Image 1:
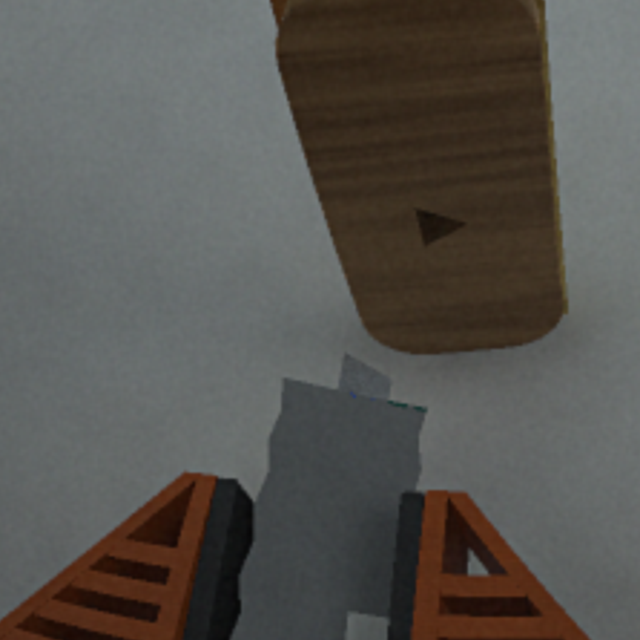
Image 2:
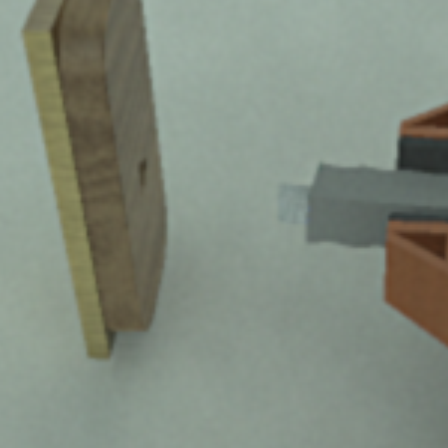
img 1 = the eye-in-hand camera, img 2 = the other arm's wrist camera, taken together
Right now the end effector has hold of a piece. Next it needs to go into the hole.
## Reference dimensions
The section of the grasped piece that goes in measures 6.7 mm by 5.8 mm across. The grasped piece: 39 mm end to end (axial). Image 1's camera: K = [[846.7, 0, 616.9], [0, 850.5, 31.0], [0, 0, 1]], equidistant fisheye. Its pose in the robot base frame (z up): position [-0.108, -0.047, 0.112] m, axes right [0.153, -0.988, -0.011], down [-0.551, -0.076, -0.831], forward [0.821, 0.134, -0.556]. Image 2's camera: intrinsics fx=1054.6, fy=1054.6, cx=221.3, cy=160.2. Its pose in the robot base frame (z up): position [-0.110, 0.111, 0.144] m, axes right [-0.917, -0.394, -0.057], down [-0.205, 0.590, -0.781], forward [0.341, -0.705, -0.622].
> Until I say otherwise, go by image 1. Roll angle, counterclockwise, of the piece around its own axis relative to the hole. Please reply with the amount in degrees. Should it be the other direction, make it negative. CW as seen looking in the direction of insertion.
-19
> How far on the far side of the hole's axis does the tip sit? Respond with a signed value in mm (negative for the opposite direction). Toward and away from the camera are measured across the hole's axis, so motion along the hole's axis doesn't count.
-0.5
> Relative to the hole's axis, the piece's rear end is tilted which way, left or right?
left
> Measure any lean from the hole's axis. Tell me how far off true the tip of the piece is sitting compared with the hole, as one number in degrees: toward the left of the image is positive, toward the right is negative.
-6°
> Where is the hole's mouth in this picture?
(435, 226)
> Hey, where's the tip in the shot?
(358, 371)
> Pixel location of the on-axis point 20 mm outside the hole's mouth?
(436, 348)
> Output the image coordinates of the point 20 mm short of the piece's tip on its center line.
(332, 531)
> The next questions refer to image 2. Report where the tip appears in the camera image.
(280, 198)
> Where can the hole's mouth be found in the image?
(142, 173)
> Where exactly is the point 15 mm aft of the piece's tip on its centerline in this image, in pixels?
(373, 206)
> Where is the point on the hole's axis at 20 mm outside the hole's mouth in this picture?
(258, 175)
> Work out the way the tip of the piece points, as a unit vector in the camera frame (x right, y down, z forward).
[-0.98, -0.08, 0.19]
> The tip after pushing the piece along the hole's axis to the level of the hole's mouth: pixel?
(133, 195)
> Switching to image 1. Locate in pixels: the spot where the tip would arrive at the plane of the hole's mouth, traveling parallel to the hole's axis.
(369, 219)
